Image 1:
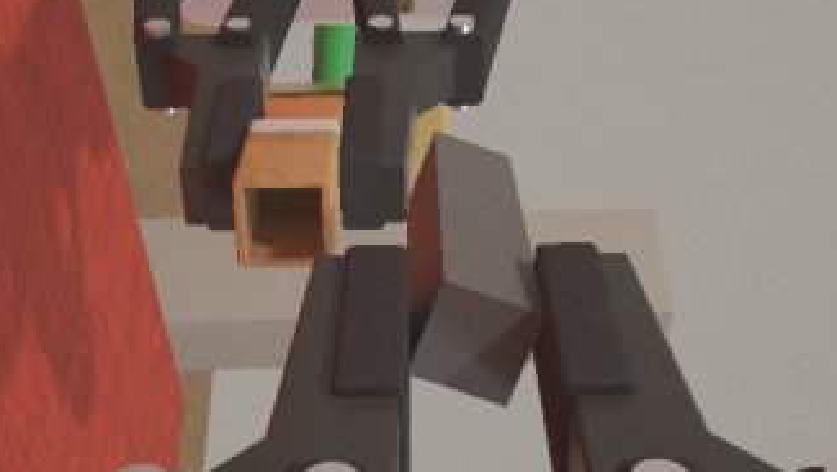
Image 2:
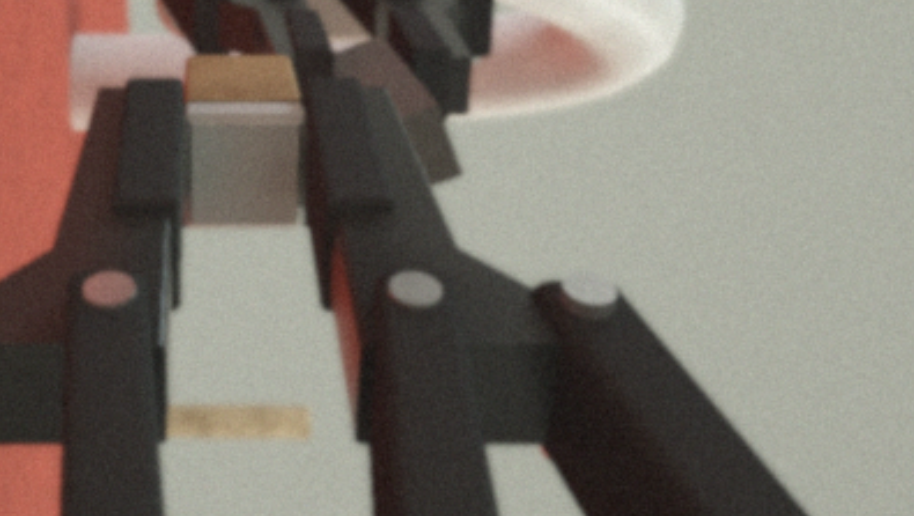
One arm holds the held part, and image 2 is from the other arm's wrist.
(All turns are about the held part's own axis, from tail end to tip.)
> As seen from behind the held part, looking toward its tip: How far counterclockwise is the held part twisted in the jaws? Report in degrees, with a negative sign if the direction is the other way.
-21

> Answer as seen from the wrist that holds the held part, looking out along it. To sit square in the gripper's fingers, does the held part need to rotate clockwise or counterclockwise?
counterclockwise

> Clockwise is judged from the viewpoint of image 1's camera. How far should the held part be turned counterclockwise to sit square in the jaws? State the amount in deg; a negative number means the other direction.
21
